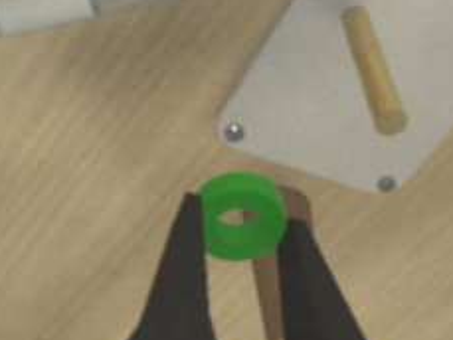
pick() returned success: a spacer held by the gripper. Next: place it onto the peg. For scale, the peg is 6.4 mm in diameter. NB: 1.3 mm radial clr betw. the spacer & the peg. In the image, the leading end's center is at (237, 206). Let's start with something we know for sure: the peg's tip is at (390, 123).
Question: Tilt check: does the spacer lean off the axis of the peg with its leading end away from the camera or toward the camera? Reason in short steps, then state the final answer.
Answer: If it were straight, the spacer would be seen about 47° from end-on
It's seen about 42° from end-on
Its tail end leans 47 - 42 = 5° toward the camera, so its leading end points away from the camera
So: away
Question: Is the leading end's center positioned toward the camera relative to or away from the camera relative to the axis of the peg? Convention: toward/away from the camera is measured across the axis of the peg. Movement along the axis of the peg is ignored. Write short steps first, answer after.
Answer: Leading end at (237, 206), peg at (390, 123)
Gap along the axis ≈ 2.6 mm
Pushed straight on, it lands at (236, 196)
Its miss has a component of 40.1 px away from the camera
Scale that way ≈ 3.77 px/mm
Offset = 40.1 / 3.77 = 10.6 mm
So: away
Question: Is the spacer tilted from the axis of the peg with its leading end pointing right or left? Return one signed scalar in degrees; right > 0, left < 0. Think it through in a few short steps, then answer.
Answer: Leading end at (237, 206)
10 mm back along its center line: (240, 244)
If it were straight, that would be at (241, 247)
The difference has a component of 0.0 px left
At about 5.51 px/mm, that's 0.0 / 5.51 = 0.0 mm
Its tail end leans asin(0.0 / 10) = 0° that way
So: 0
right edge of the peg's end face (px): (407, 119)
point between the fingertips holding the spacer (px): (239, 218)
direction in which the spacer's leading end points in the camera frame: [-0.10, -0.49, 0.87]
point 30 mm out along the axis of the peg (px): (434, 250)
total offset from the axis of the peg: 33.4 mm
